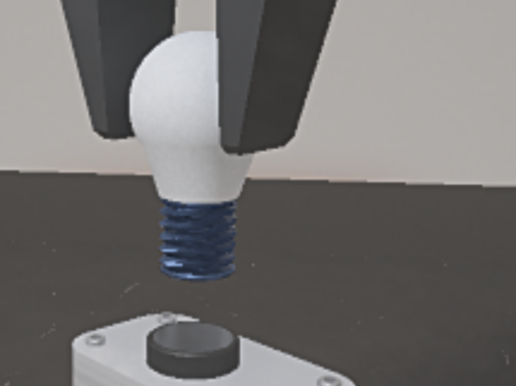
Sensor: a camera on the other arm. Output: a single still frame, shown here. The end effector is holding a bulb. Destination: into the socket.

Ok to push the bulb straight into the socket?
Yes. It's lined up and straight, so guide it straight in.

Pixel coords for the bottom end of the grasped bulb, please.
(197, 271)

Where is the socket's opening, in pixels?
(193, 336)

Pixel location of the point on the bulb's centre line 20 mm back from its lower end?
(199, 160)

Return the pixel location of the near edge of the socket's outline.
(192, 352)

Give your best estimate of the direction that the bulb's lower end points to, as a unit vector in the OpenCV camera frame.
[0.00, 0.95, 0.32]

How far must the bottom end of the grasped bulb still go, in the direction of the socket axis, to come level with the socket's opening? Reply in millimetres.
12.8 mm
